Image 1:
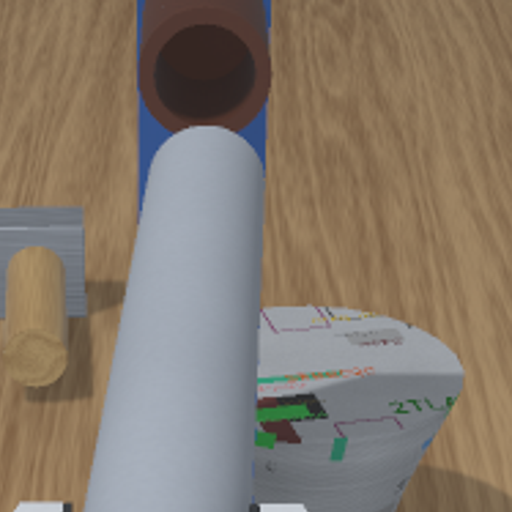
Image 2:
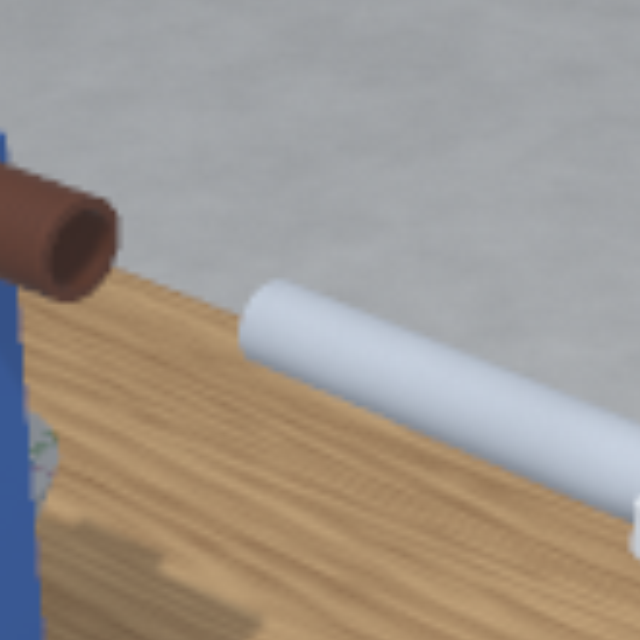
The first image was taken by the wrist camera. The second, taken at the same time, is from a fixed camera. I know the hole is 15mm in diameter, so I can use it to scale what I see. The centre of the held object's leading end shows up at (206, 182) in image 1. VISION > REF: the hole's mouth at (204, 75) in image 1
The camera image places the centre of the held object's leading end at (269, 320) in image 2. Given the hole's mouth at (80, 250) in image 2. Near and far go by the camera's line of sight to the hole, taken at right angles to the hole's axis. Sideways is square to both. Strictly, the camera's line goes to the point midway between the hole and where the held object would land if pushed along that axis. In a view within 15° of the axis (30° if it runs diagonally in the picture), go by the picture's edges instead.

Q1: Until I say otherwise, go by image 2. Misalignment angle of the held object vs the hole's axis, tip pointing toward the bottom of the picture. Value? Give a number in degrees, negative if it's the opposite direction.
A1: -2
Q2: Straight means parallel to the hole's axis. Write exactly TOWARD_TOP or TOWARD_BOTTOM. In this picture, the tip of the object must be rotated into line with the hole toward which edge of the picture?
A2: TOWARD_BOTTOM
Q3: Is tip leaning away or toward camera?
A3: away
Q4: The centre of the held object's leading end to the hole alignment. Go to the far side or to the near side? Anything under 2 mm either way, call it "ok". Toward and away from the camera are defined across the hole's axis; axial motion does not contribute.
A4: ok
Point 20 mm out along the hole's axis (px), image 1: (205, 120)
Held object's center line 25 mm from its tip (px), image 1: (197, 259)
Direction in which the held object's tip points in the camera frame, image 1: [0.06, -0.55, 0.83]
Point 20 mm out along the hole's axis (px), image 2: (164, 281)
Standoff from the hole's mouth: 44 mm
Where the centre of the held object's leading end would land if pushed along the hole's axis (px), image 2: (80, 249)
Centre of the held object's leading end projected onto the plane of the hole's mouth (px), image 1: (204, 74)
